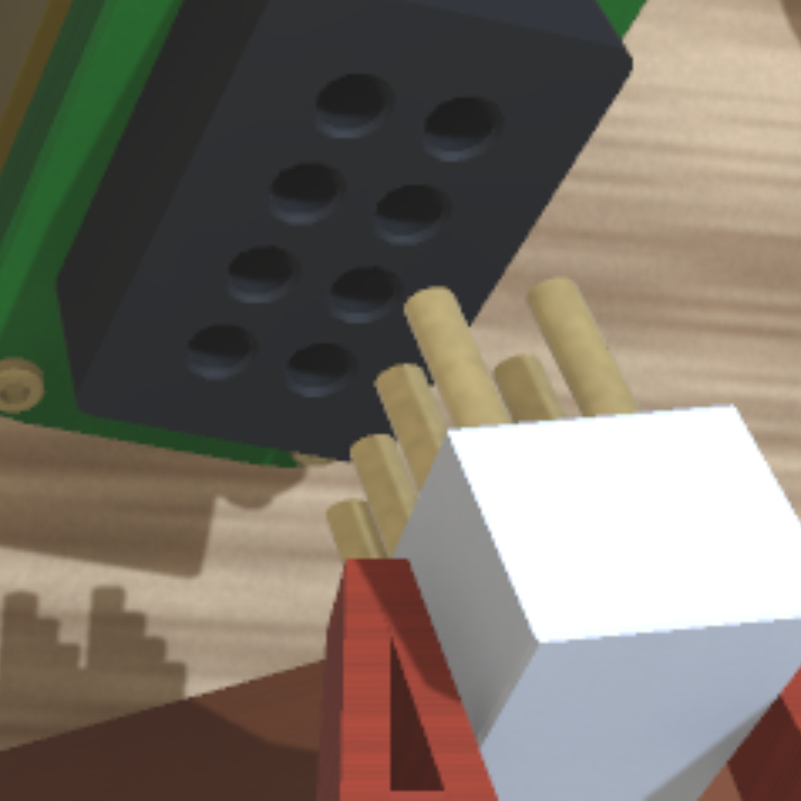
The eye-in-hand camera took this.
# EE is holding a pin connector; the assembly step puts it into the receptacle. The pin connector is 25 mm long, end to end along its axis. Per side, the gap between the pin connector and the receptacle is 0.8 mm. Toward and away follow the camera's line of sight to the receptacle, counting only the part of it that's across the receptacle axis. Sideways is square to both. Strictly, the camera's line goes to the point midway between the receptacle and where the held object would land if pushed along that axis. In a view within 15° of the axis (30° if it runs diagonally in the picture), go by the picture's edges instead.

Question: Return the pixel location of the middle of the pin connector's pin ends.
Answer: (442, 408)

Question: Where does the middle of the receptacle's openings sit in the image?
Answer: (335, 245)

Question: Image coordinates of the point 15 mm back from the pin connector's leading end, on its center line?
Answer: (530, 612)

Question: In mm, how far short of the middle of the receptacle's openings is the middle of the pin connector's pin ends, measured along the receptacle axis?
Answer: 12.4 mm

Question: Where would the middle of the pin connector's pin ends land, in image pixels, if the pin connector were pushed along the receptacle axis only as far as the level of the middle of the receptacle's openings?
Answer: (393, 281)

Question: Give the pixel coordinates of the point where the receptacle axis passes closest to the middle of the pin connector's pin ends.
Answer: (380, 371)

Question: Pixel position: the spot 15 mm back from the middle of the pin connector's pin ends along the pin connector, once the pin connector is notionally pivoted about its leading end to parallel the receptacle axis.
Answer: (513, 593)

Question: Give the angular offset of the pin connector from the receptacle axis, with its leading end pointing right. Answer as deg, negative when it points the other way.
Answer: -2.1

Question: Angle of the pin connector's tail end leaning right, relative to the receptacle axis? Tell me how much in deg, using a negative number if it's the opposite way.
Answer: 2.1

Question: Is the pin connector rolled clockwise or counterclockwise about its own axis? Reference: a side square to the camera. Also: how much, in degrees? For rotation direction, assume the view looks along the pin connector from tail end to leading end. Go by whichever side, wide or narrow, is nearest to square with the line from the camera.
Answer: 26.4° clockwise

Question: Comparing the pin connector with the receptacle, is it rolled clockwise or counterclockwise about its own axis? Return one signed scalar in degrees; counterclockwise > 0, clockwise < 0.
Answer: 14.1

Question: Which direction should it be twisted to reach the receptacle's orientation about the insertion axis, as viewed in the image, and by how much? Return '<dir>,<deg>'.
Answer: clockwise,14.1

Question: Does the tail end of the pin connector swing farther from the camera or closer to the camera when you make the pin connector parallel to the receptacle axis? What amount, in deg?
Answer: 10.2° closer

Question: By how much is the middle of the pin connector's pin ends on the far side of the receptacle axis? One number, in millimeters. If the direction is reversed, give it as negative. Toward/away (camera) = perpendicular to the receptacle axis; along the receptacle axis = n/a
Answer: 5.2

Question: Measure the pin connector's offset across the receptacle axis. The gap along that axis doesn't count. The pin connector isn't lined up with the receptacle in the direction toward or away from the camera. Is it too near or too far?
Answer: Too far
